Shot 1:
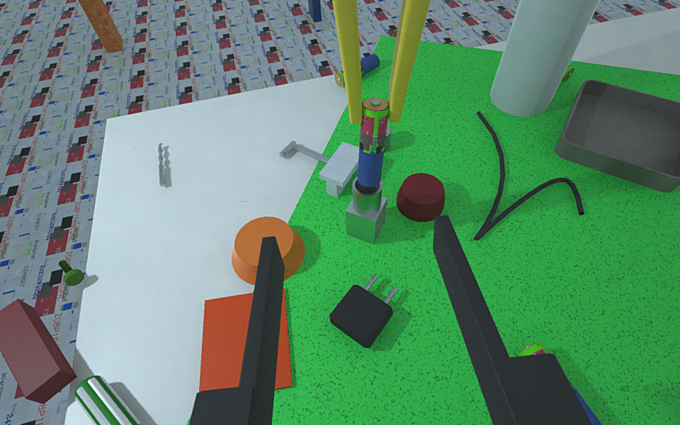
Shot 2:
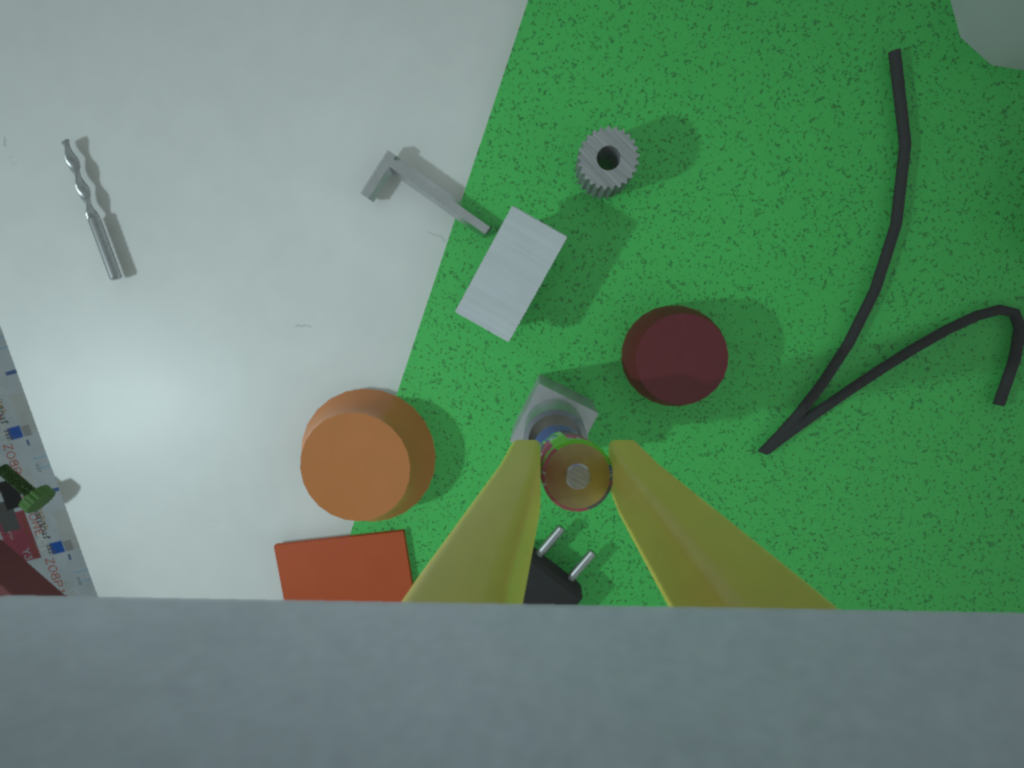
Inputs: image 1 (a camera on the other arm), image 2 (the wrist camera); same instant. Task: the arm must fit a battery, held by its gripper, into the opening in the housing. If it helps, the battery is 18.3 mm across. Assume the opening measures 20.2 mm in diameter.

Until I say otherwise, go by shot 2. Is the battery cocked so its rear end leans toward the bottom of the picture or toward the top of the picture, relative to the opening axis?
up
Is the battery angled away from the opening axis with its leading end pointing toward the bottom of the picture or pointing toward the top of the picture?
down
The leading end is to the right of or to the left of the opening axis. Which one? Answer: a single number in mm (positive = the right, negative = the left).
1
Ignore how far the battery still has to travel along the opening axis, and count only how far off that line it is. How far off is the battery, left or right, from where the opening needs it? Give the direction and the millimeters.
1 mm right
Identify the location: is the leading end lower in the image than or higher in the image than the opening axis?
lower
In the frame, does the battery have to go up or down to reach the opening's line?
It has to go up in the frame.
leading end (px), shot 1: [369, 179]
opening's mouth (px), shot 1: [367, 184]
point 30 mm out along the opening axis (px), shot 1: [368, 157]
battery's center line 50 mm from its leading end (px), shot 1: [373, 123]
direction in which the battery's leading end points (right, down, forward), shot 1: [-0.01, 0.71, 0.70]
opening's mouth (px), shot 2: [555, 441]
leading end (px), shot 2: [558, 450]
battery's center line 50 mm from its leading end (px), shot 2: [571, 468]
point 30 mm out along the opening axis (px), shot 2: [557, 461]
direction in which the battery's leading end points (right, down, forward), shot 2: [0.00, 0.01, 1.00]
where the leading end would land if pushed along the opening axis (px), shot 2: [557, 445]
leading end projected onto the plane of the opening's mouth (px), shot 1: [368, 186]
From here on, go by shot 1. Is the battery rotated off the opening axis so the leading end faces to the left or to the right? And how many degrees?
left, 2 deg
